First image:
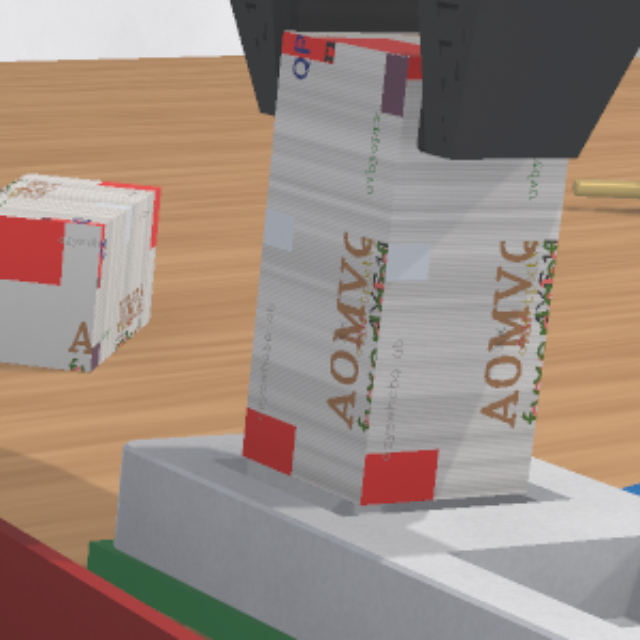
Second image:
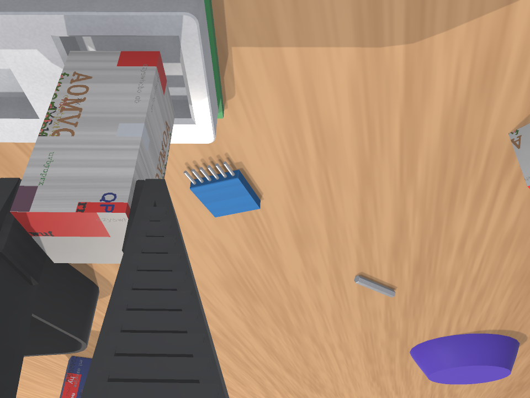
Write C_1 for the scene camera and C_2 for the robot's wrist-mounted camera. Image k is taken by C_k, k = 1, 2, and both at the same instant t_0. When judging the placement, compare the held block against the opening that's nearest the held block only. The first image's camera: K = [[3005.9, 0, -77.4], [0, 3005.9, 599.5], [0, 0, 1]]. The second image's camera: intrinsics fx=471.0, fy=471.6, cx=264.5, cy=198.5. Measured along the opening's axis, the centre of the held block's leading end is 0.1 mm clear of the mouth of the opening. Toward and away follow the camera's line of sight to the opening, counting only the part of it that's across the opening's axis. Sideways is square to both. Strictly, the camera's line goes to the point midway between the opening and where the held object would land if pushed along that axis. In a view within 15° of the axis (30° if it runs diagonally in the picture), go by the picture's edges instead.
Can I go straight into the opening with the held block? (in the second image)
Yes. It's lined up and straight, so push it straight in.
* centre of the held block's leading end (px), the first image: (382, 474)
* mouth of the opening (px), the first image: (374, 473)
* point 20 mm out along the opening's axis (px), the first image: (393, 303)
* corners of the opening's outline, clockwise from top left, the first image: (197, 449), (401, 437), (558, 497), (345, 513)
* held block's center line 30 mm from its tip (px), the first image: (411, 216)
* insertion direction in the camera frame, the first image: [-0.07, 0.96, 0.28]
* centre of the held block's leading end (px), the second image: (126, 85)
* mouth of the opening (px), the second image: (130, 84)
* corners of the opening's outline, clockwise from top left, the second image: (57, 39), (174, 39), (191, 121), (94, 120)
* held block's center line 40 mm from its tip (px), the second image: (95, 205)
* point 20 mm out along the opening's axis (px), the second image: (116, 138)
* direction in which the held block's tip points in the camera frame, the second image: [0.02, -0.83, 0.55]
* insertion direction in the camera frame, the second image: [0.02, -0.83, 0.55]
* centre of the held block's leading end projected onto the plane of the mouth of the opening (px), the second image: (126, 84)
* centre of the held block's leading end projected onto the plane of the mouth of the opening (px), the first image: (382, 475)
